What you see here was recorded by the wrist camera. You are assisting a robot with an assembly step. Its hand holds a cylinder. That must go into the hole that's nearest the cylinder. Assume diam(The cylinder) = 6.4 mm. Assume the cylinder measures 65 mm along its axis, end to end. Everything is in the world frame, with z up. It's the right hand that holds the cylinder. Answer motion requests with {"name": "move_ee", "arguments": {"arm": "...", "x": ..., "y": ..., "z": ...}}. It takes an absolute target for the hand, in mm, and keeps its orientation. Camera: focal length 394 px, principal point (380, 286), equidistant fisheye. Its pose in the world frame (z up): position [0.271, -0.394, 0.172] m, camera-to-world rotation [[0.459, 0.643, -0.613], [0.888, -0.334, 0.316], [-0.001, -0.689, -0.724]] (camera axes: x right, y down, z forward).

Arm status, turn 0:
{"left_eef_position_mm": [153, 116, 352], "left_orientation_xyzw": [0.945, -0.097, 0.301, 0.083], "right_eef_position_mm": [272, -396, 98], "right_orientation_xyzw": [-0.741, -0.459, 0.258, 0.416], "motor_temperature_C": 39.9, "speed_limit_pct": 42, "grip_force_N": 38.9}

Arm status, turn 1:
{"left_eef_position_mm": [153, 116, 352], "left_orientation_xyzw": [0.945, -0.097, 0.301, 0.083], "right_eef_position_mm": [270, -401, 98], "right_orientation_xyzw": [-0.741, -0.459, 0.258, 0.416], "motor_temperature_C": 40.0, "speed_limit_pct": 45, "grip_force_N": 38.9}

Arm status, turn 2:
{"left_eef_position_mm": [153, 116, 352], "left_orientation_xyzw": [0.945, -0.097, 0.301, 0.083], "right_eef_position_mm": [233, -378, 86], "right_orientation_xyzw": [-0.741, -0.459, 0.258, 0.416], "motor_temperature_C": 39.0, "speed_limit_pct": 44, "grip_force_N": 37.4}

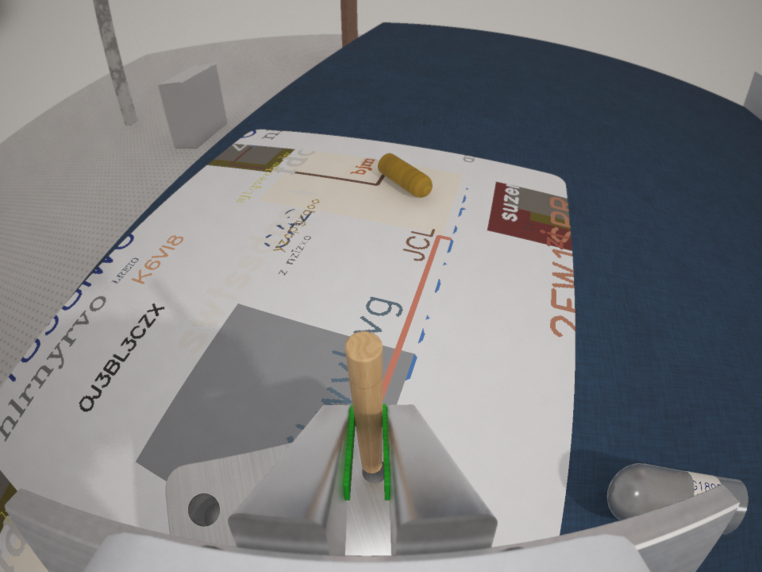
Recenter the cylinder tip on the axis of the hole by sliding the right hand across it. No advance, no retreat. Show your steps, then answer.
Now at [233, -378, 86]
Move by [1, 1, 0]
x: 233 + 1 = 234
y: -378 + 1 = -377
z: 86 + 0 = 86
Answer: {"name": "move_ee", "arguments": {"arm": "right", "x": 234, "y": -377, "z": 86}}
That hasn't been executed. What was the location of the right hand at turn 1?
[270, -401, 98]
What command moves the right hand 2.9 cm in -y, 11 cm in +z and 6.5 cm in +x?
{"name": "move_ee", "arguments": {"arm": "right", "x": 298, "y": -407, "z": 196}}
